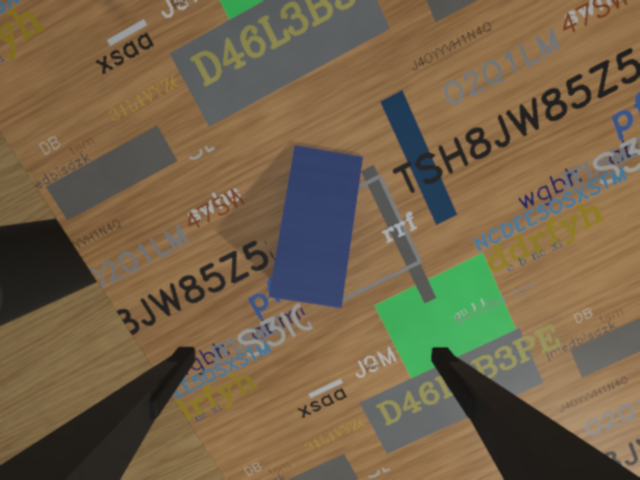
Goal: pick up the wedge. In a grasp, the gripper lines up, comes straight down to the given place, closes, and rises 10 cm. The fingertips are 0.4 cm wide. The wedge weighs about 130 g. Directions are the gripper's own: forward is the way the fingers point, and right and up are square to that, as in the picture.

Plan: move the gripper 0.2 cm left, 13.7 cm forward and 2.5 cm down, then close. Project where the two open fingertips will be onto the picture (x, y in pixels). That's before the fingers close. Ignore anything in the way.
(251, 300) and (371, 300)

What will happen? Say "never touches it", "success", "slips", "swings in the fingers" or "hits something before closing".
slips

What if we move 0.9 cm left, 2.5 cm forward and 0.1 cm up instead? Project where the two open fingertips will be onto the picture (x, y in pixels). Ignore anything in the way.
(195, 327) and (396, 328)
